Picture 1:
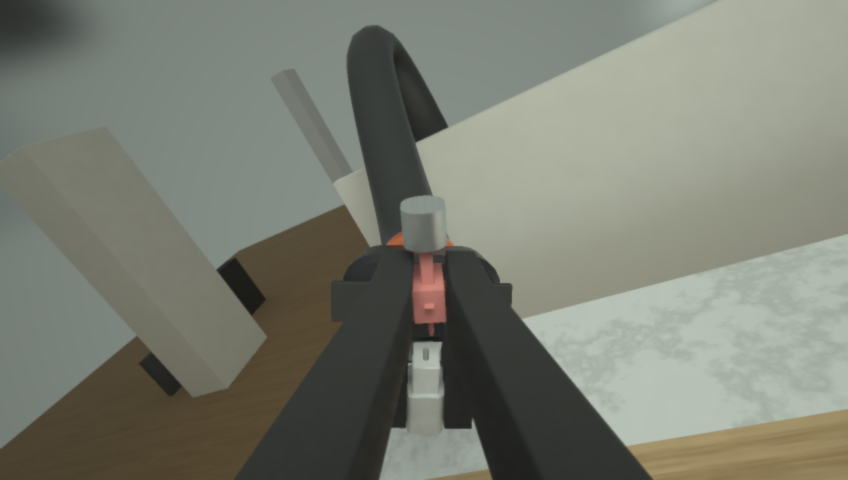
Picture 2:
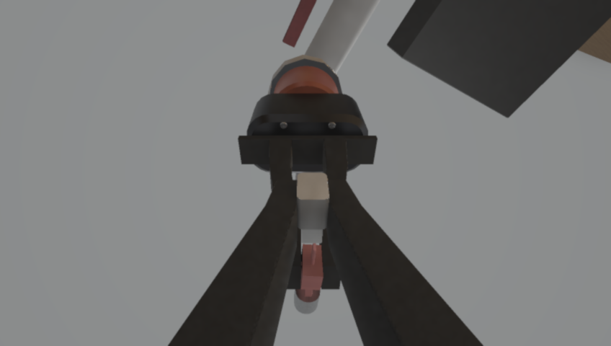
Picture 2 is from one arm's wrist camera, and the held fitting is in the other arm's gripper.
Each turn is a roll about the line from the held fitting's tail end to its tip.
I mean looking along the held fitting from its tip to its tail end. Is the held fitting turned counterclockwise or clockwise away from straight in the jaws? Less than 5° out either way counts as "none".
none

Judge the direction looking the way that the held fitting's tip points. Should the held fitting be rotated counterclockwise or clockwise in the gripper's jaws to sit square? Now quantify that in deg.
0°

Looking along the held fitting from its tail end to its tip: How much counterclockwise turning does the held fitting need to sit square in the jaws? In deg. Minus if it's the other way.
0
